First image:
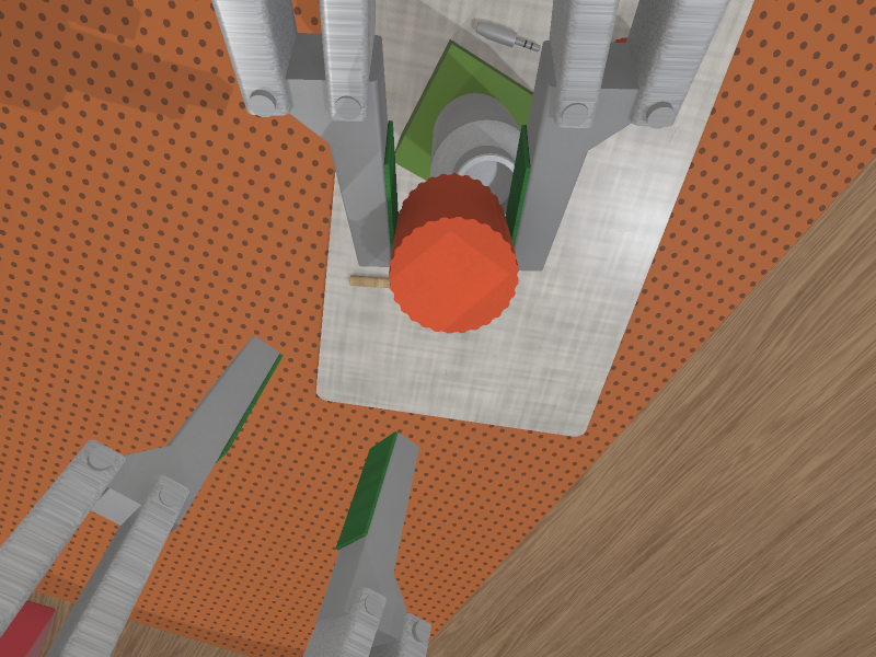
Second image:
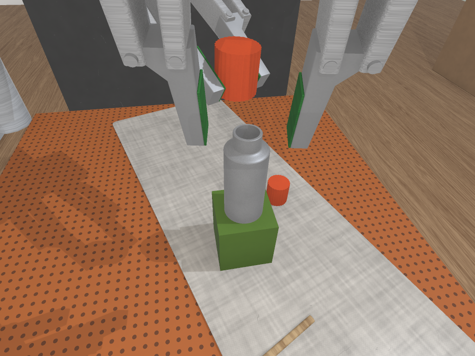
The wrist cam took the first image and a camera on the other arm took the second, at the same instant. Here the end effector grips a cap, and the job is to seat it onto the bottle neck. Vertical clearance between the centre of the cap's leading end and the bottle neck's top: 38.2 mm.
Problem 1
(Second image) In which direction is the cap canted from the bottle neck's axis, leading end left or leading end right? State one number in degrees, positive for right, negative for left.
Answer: -2
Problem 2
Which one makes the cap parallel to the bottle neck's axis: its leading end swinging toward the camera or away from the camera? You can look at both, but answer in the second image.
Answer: Toward
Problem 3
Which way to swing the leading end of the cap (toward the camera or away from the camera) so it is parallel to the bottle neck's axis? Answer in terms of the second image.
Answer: Toward
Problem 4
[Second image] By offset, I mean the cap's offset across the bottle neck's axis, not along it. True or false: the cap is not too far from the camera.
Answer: True
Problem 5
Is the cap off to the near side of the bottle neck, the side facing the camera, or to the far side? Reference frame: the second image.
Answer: near
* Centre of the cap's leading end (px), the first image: [451, 226]
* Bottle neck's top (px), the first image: [488, 191]
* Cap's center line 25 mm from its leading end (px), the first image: [453, 269]
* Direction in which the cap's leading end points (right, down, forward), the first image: [0.00, -0.53, 0.85]
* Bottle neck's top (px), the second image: [247, 131]
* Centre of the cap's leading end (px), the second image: [235, 90]
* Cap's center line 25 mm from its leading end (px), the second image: [237, 53]
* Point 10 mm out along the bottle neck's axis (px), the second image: [248, 120]
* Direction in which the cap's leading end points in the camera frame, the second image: [-0.07, 0.69, 0.72]
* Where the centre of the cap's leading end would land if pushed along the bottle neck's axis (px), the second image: [234, 137]
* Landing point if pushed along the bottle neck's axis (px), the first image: [449, 187]
